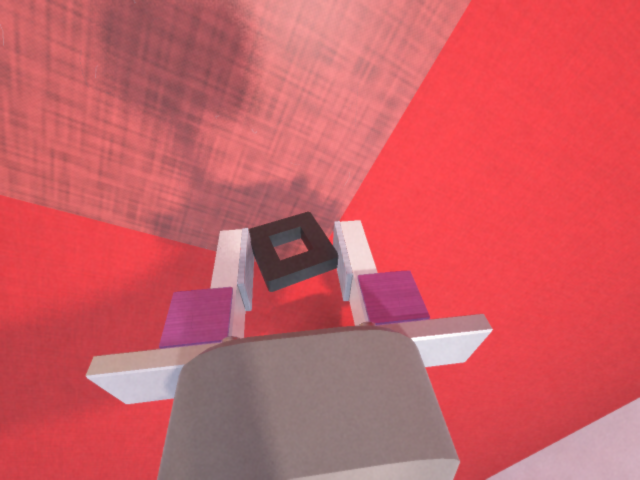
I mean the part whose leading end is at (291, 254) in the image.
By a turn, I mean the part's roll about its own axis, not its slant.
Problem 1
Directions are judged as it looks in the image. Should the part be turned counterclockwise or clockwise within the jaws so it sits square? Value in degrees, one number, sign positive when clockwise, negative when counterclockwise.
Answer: 18
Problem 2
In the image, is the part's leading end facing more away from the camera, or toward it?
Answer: Away
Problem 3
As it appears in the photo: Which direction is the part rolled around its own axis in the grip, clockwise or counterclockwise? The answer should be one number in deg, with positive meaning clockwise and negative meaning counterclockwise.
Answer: -18
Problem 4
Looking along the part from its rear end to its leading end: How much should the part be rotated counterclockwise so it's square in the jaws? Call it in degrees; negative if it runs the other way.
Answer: -18
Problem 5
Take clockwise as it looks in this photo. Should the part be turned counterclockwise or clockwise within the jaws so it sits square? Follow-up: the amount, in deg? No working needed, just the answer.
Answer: Clockwise, 18°
